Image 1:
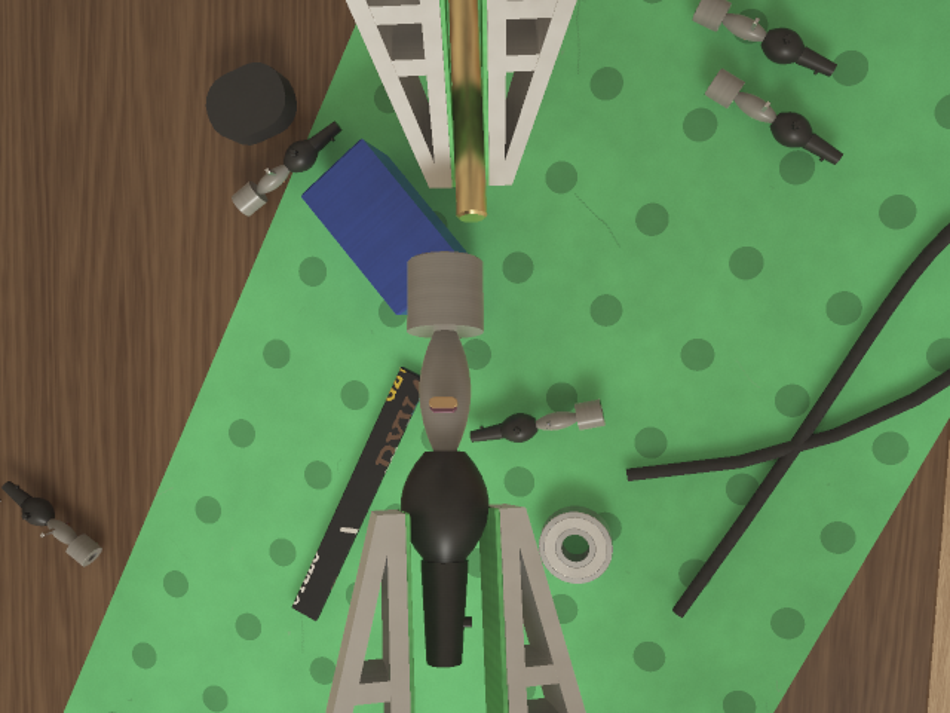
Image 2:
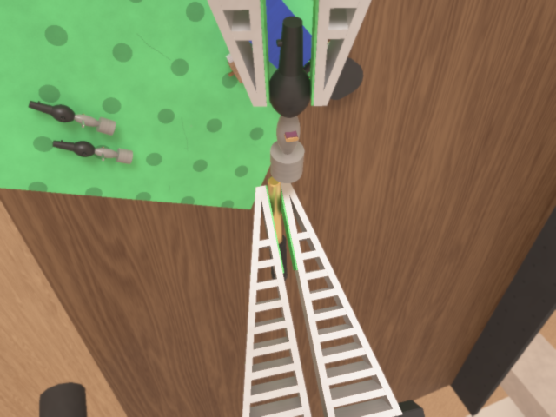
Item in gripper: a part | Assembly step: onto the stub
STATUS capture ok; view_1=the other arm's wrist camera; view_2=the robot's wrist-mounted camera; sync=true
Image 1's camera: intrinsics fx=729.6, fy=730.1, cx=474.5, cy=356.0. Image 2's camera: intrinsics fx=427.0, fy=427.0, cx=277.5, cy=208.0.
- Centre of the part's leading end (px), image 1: (445, 261)
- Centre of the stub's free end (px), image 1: (472, 218)
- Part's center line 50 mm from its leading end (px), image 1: (444, 548)
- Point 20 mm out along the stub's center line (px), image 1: (476, 324)
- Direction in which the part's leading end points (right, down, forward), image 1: [0.00, -0.99, 0.15]
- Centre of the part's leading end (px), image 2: (286, 171)
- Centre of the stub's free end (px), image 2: (274, 180)
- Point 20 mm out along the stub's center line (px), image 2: (272, 150)
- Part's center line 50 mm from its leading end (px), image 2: (290, 74)
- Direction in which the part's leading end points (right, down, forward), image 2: [-0.01, 0.56, 0.83]
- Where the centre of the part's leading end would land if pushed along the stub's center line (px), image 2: (286, 184)
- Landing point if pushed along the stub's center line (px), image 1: (443, 213)

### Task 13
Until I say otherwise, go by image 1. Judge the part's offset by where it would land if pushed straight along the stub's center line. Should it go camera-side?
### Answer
No.

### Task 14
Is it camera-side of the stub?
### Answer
Yes.

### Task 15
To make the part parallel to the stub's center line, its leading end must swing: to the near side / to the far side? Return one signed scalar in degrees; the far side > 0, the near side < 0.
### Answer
0

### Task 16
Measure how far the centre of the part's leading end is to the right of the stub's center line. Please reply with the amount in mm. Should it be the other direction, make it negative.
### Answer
-5

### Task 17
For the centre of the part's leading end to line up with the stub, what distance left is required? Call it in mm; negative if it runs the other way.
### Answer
-5

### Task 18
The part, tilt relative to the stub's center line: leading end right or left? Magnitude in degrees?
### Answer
Right, 2 deg

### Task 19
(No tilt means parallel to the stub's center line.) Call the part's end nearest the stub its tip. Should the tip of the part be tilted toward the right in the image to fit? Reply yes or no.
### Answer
no

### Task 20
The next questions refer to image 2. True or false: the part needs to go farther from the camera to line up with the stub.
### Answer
True

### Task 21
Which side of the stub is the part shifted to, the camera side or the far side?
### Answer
The camera side, 2 mm.
